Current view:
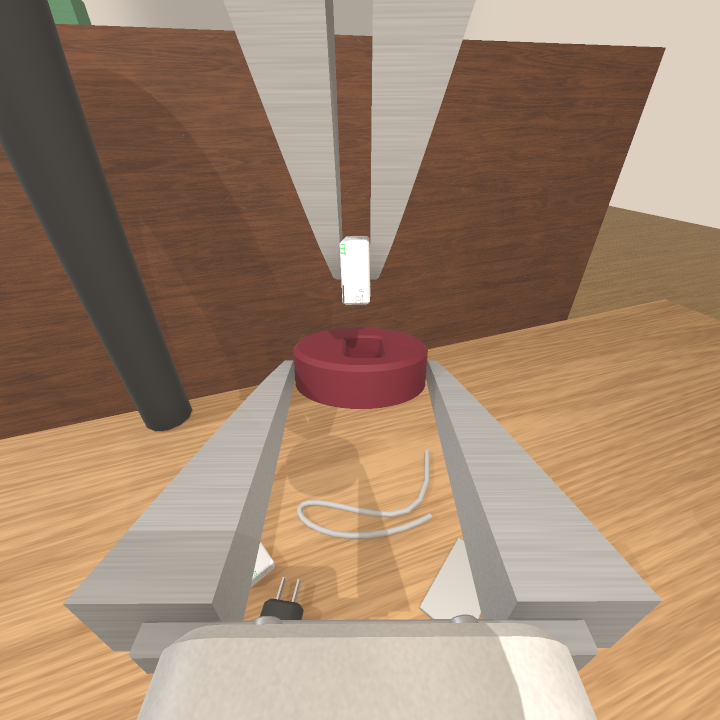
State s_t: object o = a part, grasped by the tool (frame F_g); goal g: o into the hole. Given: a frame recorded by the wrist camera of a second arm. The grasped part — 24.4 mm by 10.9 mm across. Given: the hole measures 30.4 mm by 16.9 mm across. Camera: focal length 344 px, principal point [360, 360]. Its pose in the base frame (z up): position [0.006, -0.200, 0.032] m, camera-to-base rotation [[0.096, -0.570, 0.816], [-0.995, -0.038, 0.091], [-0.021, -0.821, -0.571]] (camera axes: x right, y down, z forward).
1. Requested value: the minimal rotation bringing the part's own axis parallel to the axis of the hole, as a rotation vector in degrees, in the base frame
[1, 4, 0]

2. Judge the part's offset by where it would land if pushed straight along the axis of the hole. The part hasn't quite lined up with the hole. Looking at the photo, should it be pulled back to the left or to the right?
It should be pulled back to the right.

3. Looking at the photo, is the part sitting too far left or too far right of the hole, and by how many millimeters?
Too far left, 3.1 mm

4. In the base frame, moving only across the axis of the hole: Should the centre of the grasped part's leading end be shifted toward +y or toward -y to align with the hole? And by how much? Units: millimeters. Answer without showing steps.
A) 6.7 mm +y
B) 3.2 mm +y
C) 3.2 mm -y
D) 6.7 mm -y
C

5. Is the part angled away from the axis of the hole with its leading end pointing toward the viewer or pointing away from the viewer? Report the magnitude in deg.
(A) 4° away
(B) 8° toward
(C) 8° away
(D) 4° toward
A

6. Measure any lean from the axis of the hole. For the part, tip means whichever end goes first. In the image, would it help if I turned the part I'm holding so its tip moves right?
No

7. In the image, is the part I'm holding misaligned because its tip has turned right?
Yes

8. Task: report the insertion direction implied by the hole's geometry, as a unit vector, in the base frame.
[-0.26, 0.00, -0.97]

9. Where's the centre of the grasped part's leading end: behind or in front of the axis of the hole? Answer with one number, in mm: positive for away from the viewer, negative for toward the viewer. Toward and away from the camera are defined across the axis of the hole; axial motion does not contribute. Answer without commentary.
0.5

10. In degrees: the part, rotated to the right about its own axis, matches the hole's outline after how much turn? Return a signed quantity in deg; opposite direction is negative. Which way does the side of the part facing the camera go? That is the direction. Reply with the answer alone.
2

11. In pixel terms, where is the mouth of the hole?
[364, 345]

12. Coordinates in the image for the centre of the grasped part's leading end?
[357, 297]

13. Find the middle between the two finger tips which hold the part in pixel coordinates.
[356, 275]

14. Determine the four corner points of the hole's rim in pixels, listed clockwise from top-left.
[346, 335], [381, 336], [386, 356], [344, 356]

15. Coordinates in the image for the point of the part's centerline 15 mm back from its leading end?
[356, 261]

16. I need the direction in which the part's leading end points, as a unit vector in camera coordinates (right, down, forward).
[0.03, 0.92, 0.40]

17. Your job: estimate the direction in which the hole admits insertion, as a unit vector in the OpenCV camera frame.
[0.00, 0.94, 0.34]

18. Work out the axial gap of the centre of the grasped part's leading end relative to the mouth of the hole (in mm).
20.8

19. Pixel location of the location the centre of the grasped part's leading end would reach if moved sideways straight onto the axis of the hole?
[364, 298]
